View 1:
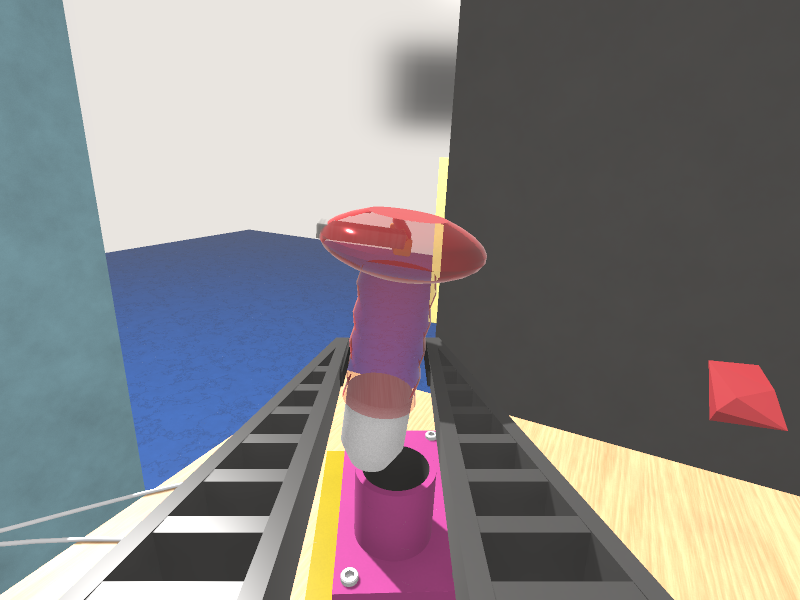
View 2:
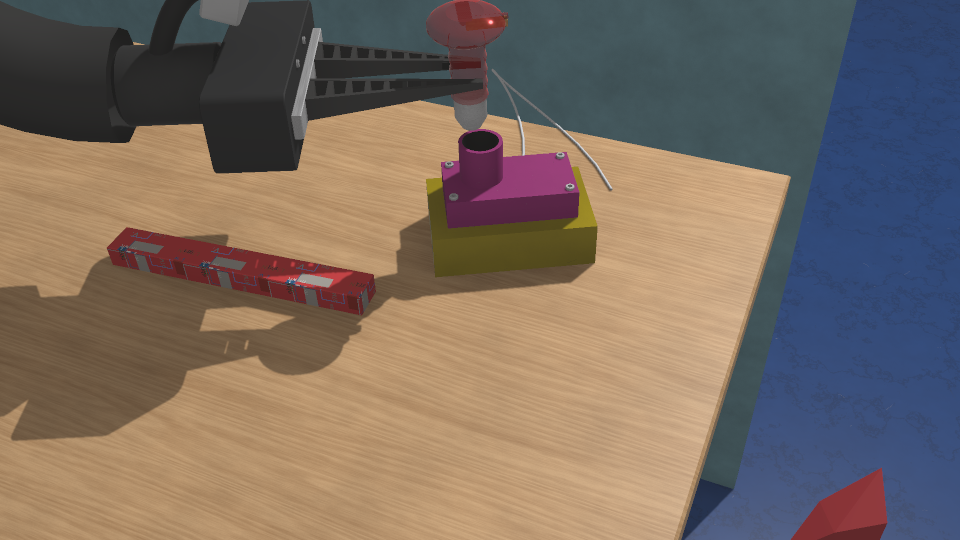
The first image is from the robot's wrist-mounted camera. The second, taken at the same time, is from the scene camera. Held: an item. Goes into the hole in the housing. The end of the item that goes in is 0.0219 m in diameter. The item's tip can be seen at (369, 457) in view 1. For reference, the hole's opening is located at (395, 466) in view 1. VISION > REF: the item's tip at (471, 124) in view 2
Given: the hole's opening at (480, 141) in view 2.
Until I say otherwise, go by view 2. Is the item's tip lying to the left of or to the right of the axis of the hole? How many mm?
Left, 5.6 mm
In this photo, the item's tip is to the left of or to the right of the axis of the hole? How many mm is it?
Left, 5.6 mm
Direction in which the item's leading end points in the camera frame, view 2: [0.04, 0.68, 0.73]
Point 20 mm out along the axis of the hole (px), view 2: (479, 115)
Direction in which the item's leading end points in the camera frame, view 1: [-0.15, 0.93, 0.32]
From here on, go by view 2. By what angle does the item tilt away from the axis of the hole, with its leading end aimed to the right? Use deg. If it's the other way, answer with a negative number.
+1
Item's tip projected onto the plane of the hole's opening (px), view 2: (471, 133)
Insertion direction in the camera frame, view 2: [0.03, 0.76, 0.65]
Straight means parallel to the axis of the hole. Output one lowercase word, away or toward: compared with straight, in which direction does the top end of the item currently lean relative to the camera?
toward
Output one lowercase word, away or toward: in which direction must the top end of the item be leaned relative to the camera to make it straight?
away
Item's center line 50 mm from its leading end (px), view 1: (390, 328)
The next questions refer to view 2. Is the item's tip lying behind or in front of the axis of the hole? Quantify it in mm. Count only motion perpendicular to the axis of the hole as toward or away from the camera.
Behind, 9.4 mm
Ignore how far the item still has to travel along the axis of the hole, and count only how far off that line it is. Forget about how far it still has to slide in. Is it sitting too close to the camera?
No
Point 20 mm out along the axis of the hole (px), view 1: (398, 419)
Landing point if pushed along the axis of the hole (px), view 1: (369, 475)
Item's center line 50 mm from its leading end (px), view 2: (467, 61)
